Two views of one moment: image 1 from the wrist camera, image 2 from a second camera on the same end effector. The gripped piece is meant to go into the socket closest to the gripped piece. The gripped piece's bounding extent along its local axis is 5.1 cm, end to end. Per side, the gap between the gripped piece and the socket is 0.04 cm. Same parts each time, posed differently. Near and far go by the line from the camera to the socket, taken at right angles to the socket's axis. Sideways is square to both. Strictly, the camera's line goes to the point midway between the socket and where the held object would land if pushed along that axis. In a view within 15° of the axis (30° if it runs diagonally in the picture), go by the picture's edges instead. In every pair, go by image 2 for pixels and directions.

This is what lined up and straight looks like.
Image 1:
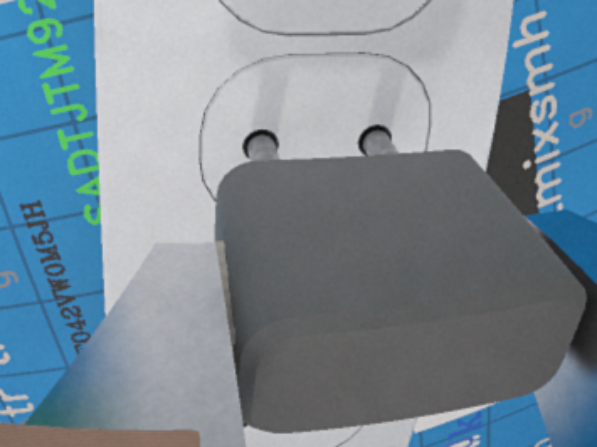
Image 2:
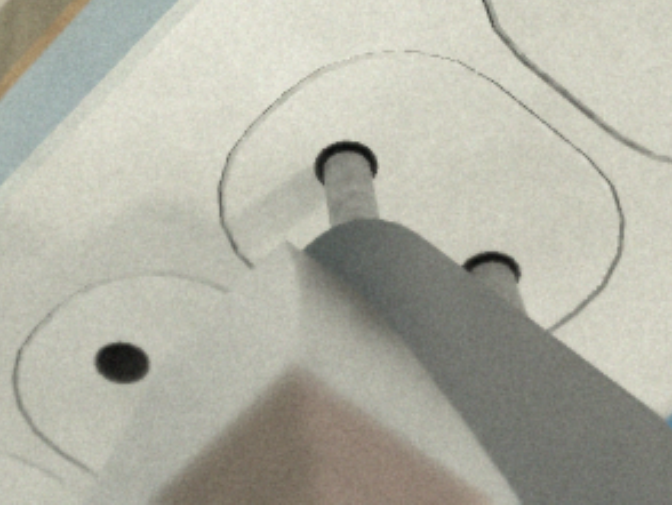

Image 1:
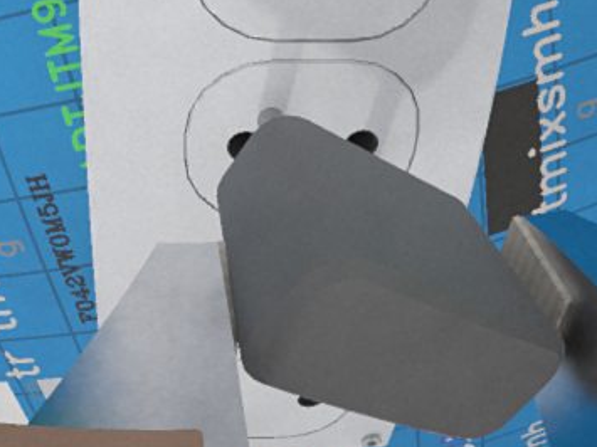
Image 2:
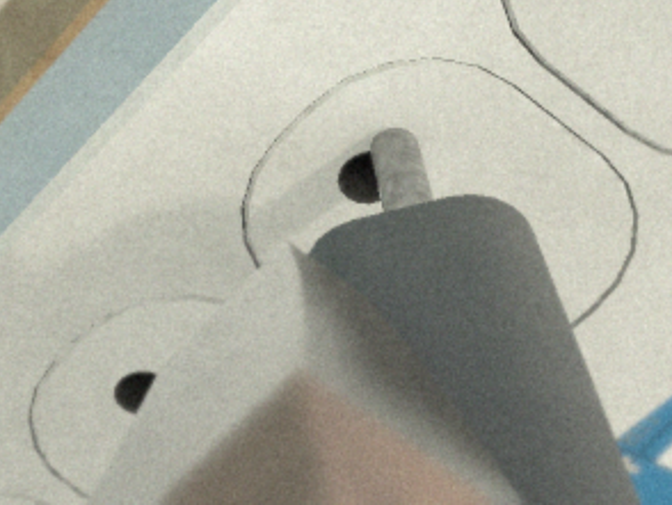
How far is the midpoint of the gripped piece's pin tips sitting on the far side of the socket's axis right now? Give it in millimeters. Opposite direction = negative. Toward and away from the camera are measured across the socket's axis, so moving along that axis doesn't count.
-1.8
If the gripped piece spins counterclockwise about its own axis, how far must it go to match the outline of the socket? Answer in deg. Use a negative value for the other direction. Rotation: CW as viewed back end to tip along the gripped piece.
+30
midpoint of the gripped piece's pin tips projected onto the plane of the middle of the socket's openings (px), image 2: [418, 221]
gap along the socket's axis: 0.3 mm
